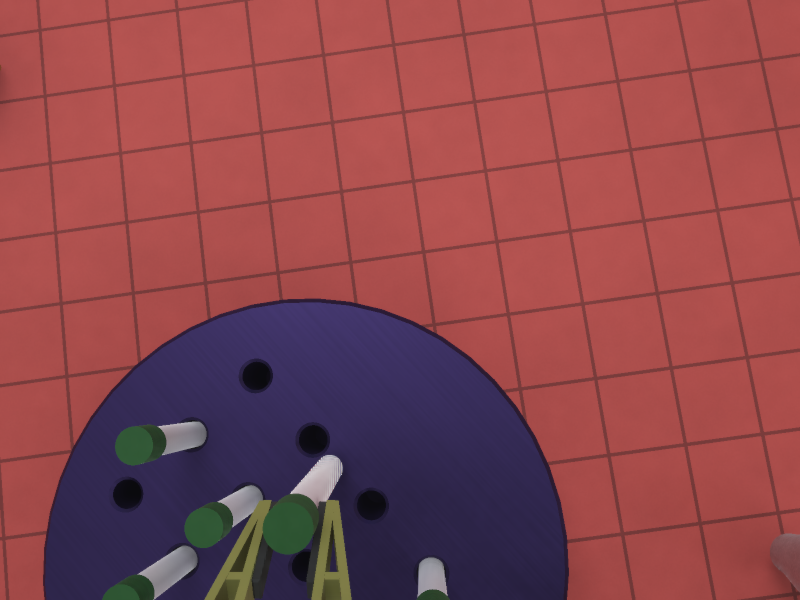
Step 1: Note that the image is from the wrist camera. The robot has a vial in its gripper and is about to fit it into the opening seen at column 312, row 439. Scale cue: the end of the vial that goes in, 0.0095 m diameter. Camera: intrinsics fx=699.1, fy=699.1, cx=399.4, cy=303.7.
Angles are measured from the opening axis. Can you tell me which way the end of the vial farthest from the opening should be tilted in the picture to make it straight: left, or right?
Left

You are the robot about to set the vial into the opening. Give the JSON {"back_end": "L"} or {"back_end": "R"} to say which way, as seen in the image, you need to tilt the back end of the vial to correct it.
{"back_end": "L"}

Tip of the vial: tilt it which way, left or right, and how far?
2° to the right

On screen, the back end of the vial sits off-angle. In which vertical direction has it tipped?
Down

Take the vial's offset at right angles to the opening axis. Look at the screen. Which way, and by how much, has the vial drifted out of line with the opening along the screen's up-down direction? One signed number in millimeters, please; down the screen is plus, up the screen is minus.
+9.4 mm

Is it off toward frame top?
No

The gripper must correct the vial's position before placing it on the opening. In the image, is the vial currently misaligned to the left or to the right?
To the right

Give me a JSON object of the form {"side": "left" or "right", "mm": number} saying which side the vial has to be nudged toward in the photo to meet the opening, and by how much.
{"side": "left", "mm": 7.3}
